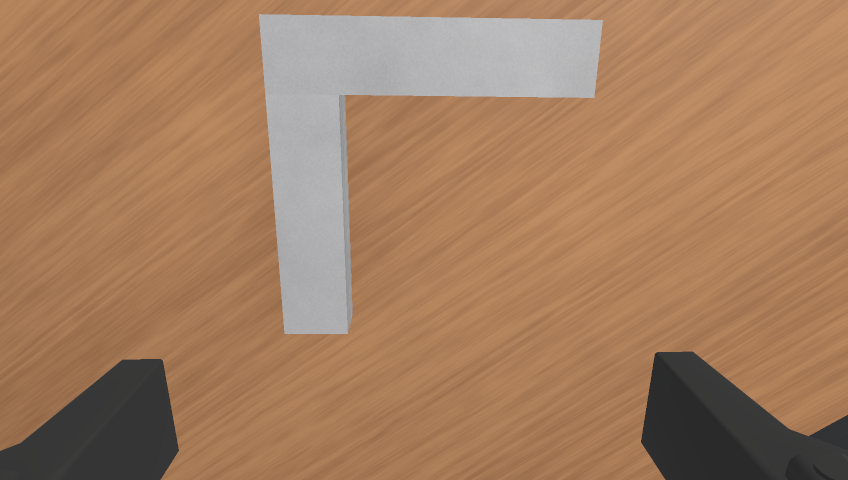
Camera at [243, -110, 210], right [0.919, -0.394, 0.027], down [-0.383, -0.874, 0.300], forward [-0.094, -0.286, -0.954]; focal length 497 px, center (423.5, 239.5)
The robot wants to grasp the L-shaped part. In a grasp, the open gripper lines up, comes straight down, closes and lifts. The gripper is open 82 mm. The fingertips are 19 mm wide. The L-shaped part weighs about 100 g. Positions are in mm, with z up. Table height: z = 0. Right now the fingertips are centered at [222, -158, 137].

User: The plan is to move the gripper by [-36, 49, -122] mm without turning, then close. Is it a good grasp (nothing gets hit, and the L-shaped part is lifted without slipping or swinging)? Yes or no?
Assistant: Yes
